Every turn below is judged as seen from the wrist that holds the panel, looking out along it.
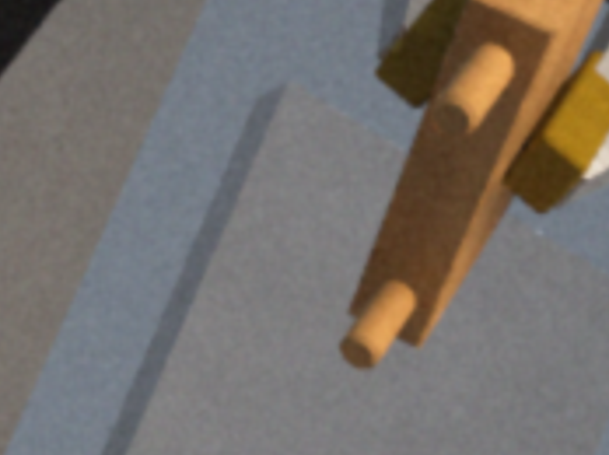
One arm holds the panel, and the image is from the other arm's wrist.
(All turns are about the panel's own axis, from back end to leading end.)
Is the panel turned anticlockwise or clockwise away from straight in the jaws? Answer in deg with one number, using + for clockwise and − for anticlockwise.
17
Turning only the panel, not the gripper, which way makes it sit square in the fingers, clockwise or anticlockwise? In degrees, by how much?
17° anticlockwise
